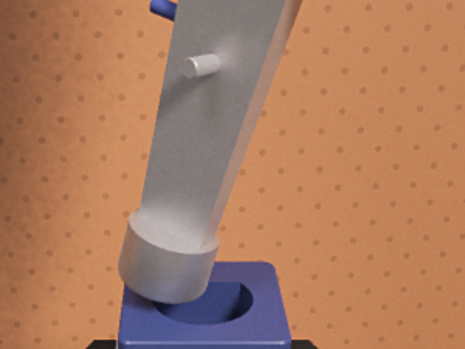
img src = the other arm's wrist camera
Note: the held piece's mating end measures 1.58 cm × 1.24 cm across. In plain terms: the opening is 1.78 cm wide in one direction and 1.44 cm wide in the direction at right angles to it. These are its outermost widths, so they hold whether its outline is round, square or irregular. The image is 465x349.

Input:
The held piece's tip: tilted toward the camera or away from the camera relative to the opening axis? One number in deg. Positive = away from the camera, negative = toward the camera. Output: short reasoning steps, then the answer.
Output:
If it were straight, the held piece would be seen about 61° from end-on
It's seen about 59° from end-on
Its rear end leans 61 - 59 = 2° toward the camera, so its tip points away from the camera
Answer: 2
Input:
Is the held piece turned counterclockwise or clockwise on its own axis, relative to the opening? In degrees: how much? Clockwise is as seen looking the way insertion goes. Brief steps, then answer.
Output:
Across its tip, its midline runs from (128, 258) to (196, 298)
Matched to the opening, that would run from (119, 269) to (203, 287)
So it's rolled about 34° clockwise
Answer: clockwise, 34°
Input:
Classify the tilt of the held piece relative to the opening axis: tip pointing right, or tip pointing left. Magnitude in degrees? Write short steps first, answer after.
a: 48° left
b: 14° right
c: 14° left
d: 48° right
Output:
Tip at (161, 278)
30 mm back along its center line: (205, 119)
If it were straight, that would be at (159, 111)
The difference has a component of 45.6 px right
At about 6.37 px/mm, that's 45.6 / 6.37 = 7.2 mm
Its rear end leans asin(7.2 / 30) = 14° that way, so its tip points left
Answer: c
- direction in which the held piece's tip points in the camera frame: [-0.24, 0.86, 0.45]
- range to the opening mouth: 14.2 cm
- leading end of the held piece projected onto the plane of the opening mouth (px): (161, 297)
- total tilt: 14°
